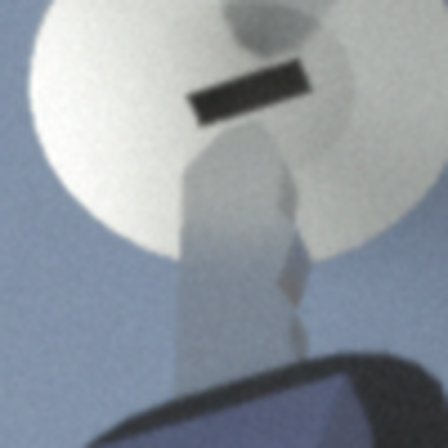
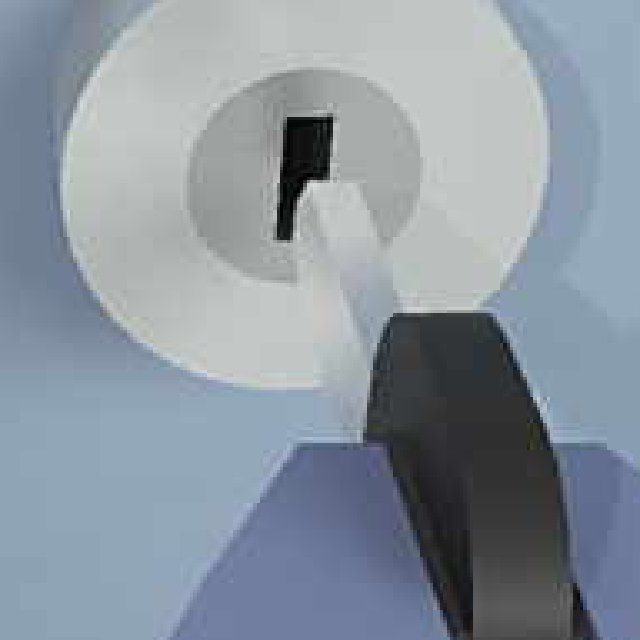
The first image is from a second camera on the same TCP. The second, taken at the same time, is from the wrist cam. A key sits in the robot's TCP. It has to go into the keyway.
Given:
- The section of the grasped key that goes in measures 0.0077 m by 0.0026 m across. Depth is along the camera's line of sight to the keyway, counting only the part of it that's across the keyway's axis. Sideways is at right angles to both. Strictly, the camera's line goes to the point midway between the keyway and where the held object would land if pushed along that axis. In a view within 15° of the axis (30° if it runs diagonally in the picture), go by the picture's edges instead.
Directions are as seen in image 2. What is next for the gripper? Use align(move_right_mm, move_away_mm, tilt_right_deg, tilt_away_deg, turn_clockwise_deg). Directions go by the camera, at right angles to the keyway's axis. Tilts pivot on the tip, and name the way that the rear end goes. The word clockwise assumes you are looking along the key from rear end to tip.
align(0.0, 0.0, 0, 0, 0)
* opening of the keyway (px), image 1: x=249, y=92
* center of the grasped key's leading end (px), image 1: x=249, y=140
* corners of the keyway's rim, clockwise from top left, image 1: x=184, y=94, x=299, y=56, x=314, y=91, x=200, y=128
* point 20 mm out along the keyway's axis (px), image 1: x=249, y=273
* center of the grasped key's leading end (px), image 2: x=318, y=222
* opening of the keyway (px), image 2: x=304, y=179
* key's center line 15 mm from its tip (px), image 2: x=360, y=353
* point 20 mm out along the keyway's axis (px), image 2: x=358, y=346
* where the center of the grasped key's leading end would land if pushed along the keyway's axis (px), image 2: x=304, y=178
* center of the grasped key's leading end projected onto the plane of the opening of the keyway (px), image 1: x=249, y=92
